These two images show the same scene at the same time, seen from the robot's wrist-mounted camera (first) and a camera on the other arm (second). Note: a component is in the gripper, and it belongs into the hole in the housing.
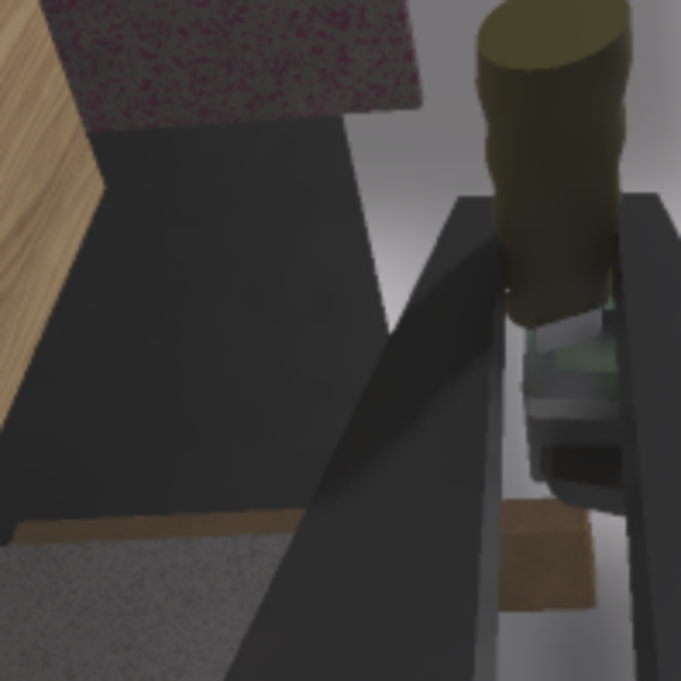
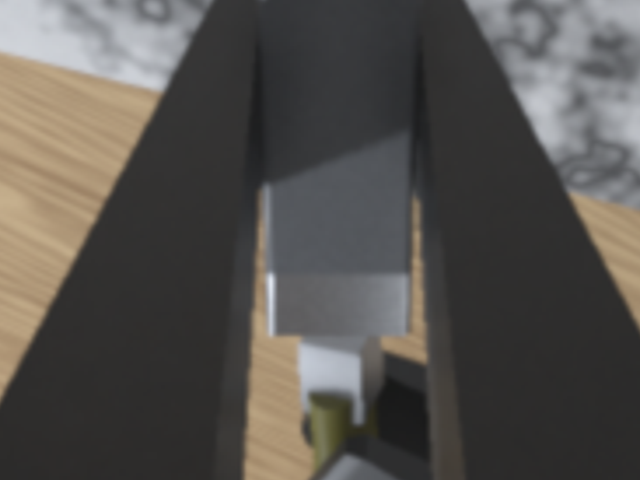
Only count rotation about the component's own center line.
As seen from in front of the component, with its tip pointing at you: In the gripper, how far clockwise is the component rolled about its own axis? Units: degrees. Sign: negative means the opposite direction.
17
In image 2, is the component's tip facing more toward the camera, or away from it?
toward
